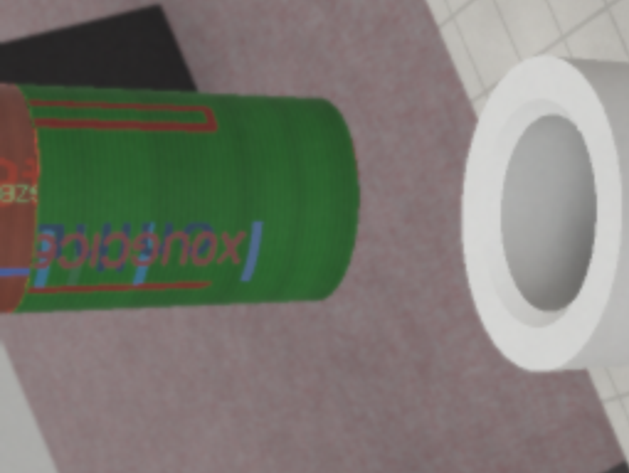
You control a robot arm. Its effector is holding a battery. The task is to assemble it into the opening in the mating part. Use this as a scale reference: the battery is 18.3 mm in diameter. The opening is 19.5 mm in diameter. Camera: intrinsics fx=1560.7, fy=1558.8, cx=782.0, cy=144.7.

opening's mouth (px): (535, 212)
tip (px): (321, 199)
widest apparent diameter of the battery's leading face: 202 px
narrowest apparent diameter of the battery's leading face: 79 px
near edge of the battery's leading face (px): (362, 199)
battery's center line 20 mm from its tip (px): (85, 199)
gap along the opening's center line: 21 mm
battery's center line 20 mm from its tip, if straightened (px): (85, 195)
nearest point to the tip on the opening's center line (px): (325, 210)
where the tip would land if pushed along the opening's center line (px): (530, 202)

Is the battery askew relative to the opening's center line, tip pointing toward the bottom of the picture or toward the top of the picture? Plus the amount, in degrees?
up, 1 degree
